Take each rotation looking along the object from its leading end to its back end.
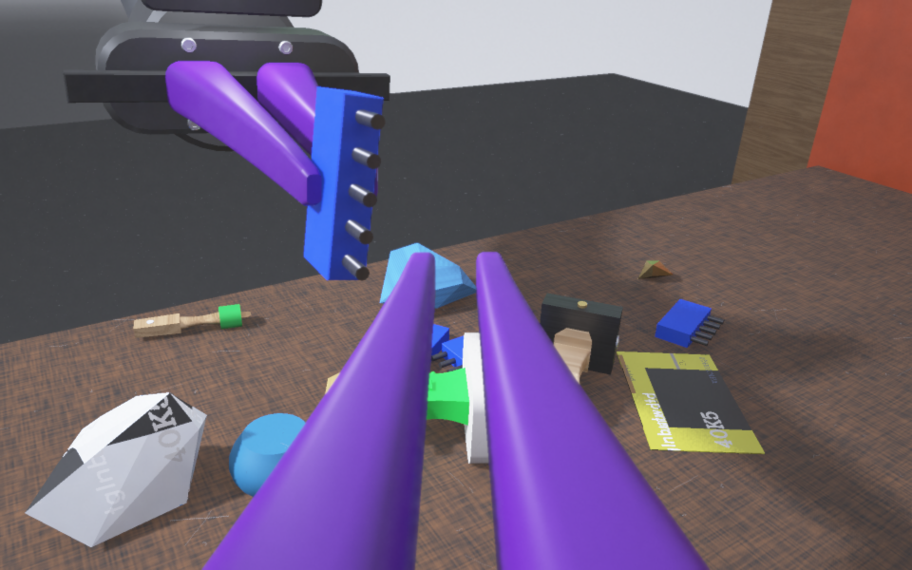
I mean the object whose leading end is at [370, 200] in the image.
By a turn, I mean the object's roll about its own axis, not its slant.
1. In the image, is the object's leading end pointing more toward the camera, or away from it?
toward
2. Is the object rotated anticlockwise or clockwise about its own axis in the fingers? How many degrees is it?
clockwise, 7°
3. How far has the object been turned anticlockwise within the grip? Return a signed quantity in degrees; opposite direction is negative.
-7
